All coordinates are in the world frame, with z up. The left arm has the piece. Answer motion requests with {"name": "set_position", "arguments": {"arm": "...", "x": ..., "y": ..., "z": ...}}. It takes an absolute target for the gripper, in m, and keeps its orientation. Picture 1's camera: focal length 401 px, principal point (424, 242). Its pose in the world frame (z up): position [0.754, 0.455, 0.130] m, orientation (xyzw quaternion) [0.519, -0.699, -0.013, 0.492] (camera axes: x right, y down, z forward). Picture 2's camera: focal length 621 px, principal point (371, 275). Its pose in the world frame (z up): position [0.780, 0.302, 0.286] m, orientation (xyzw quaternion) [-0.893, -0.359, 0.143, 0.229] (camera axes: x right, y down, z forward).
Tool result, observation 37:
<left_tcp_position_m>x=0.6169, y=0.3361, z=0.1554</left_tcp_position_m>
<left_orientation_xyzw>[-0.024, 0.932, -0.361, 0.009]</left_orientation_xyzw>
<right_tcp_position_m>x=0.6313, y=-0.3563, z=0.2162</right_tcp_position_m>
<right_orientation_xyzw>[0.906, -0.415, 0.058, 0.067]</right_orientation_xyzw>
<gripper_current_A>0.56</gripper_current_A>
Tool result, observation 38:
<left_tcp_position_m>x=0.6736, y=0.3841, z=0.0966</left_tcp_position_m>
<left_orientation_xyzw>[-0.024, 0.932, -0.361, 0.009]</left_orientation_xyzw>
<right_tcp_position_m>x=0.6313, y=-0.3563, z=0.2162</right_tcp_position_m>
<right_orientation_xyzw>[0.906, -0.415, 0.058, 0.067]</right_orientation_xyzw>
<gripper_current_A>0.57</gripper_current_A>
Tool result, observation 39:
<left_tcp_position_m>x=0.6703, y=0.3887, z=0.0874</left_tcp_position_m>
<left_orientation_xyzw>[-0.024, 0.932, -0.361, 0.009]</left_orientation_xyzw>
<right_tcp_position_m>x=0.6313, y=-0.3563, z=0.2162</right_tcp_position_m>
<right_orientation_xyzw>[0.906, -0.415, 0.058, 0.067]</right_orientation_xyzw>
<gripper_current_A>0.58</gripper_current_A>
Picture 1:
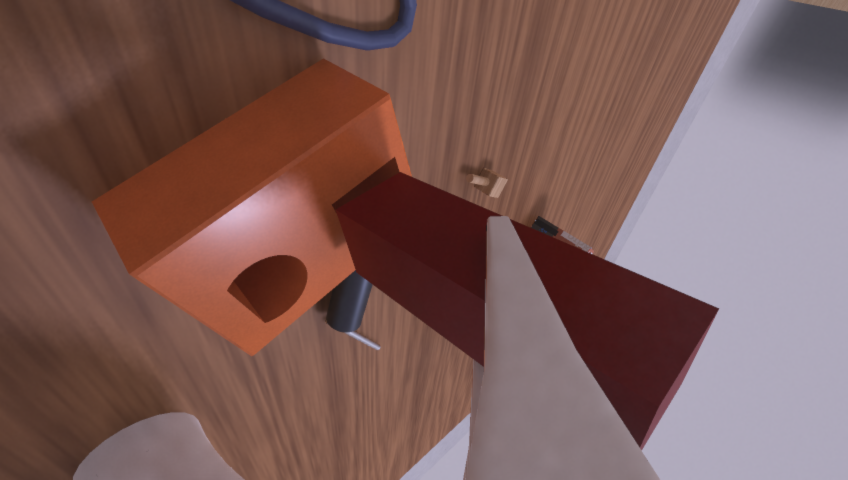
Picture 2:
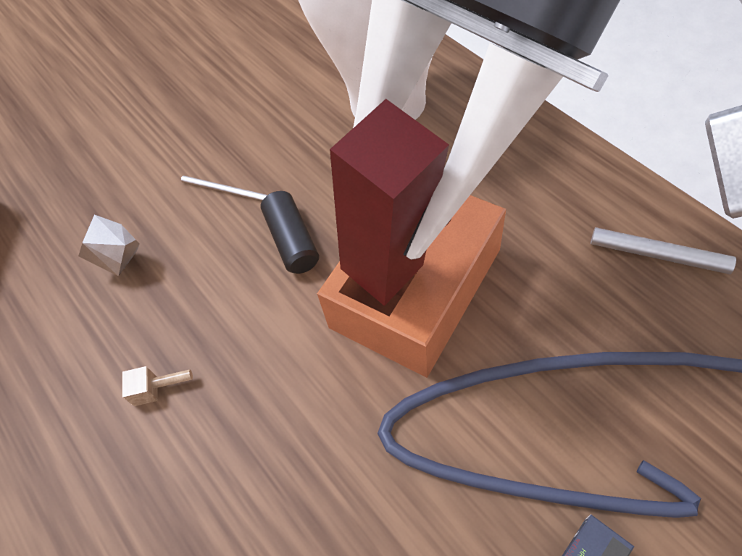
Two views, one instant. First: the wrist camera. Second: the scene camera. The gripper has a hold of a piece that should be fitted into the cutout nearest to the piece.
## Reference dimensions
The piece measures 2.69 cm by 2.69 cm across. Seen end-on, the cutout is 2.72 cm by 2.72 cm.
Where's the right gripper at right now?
x=0.6313, y=-0.3563, z=0.2162

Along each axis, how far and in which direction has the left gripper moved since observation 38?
x=-0.0033, y=0.0046, z=-0.0092
